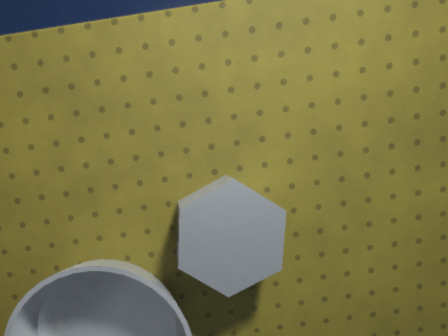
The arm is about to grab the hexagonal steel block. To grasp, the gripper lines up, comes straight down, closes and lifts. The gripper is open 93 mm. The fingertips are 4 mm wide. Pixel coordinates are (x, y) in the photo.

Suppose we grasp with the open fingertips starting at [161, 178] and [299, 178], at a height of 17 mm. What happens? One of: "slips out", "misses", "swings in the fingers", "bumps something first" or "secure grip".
slips out
